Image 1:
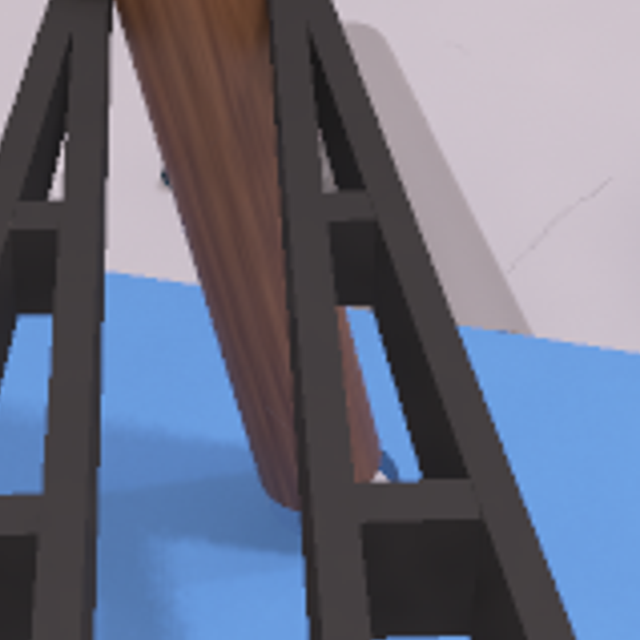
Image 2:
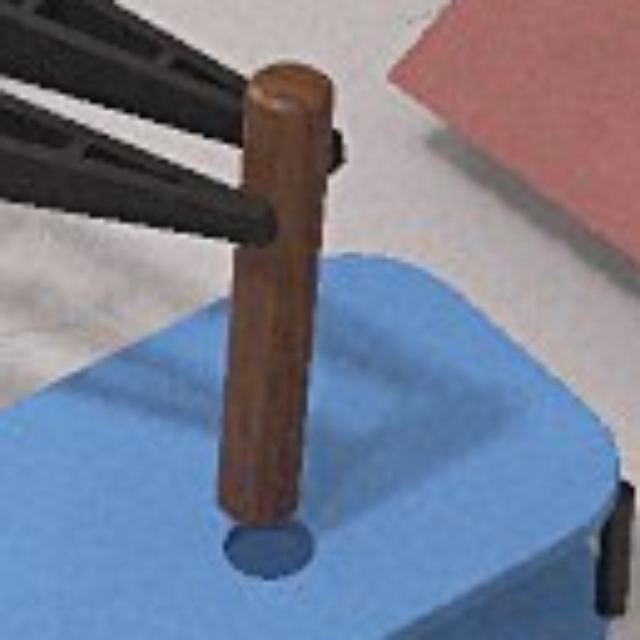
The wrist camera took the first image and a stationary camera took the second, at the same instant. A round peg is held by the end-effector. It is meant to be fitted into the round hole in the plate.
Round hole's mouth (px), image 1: [332, 485]
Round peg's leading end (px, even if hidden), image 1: [321, 465]
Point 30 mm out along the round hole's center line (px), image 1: [315, 246]
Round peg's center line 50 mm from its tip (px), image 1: [202, 42]
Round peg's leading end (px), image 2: [256, 504]
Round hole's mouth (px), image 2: [269, 546]
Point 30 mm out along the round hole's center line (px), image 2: [268, 391]
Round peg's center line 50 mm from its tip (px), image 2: [281, 211]
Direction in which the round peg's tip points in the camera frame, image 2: [-0.07, 0.82, 0.57]
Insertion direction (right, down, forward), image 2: [0.00, 0.74, 0.67]
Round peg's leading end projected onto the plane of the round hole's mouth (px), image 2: [256, 534]
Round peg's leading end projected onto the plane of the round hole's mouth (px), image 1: [324, 510]

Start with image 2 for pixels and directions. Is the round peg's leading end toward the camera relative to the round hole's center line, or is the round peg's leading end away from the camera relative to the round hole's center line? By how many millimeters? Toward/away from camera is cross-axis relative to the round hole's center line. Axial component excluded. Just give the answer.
Away, 2.4 mm

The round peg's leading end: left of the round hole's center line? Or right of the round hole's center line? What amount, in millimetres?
Left, 1.8 mm

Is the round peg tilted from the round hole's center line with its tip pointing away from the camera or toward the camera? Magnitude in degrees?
Toward, 7°

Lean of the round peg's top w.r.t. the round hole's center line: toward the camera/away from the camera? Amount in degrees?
Away, 7°

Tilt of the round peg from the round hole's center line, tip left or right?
Left

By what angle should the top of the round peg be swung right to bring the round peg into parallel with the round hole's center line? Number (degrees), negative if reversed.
-4

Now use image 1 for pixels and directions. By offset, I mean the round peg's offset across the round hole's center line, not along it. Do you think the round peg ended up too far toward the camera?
Yes
